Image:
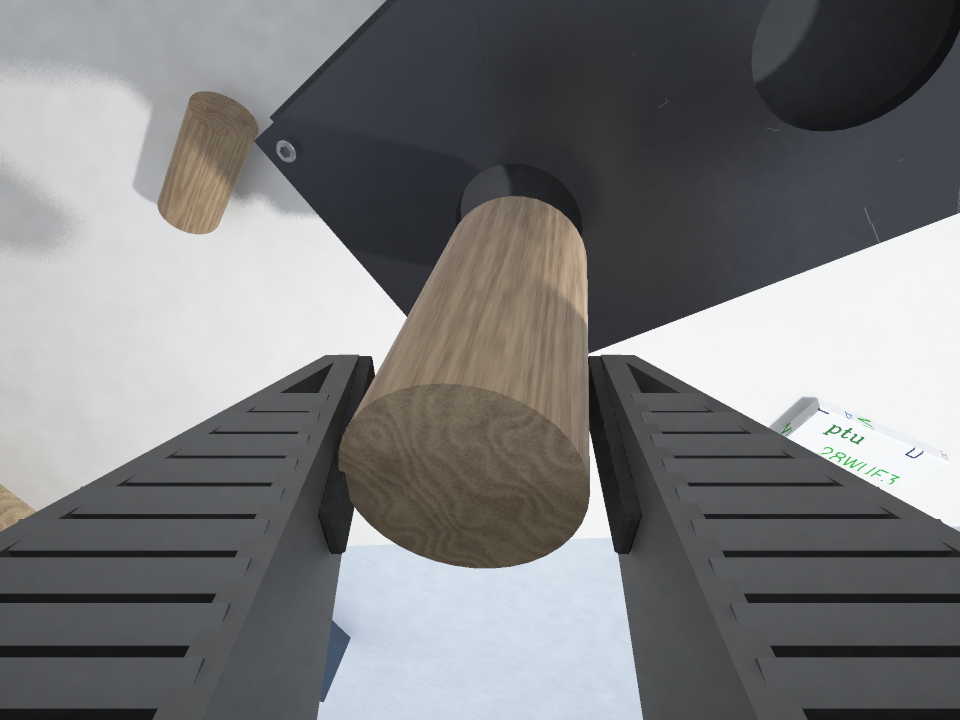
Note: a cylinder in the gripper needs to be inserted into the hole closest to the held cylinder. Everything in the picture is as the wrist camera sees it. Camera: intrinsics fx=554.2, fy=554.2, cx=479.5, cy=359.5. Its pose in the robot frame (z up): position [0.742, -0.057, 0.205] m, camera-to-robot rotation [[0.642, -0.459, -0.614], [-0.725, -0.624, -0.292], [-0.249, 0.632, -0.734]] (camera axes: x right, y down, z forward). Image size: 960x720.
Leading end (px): x=515, y=265
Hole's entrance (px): x=517, y=227
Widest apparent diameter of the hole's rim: 129 px
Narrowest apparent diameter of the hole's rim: 116 px
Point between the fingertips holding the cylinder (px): x=480, y=373
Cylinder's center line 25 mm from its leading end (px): x=498, y=335
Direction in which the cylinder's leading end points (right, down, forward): [0.15, -0.54, 0.83]
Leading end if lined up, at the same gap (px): x=500, y=266
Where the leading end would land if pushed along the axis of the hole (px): x=531, y=226
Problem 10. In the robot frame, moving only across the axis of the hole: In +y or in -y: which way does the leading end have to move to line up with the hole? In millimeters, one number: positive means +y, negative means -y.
2
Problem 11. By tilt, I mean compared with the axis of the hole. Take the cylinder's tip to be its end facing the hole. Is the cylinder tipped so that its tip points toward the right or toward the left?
Its tip points toward the left.
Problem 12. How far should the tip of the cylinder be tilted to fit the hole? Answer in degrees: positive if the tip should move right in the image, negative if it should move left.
+3°
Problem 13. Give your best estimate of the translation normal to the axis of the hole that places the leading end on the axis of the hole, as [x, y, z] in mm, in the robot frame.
[-2.3, 1.8, 0.0]
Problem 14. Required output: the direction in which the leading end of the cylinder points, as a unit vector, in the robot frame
[-0.16, -0.01, -0.99]
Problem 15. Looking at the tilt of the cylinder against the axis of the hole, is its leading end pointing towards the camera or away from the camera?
Away
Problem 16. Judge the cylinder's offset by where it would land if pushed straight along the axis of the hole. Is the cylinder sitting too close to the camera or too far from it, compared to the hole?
Too close
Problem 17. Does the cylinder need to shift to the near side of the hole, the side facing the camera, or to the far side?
far
